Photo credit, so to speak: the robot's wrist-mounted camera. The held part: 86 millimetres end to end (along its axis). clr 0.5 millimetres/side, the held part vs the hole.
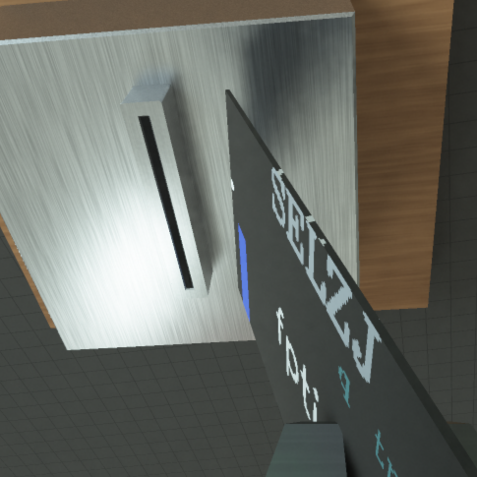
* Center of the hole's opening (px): [169, 212]
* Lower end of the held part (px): [234, 198]
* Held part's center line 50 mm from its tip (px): [315, 388]
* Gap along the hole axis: 6.1 mm
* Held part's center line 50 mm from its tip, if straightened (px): [195, 424]
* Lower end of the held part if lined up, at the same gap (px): [163, 229]
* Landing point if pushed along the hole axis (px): [236, 182]
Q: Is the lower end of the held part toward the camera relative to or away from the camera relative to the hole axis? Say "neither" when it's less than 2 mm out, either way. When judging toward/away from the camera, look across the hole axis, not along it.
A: Toward
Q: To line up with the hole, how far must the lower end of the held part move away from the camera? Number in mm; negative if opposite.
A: 14.0
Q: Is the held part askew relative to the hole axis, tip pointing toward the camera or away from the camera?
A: Away
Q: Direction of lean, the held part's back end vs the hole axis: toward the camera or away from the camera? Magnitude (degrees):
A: Toward, 10°
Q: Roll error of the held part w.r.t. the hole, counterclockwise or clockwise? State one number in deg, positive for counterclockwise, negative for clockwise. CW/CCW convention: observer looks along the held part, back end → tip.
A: -5
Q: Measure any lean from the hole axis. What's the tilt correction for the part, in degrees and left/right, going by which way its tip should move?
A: 17° right
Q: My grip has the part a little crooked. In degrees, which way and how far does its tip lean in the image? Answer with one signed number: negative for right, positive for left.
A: 17°
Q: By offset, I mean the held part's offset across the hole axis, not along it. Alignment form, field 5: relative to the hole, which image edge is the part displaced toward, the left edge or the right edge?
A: Right edge
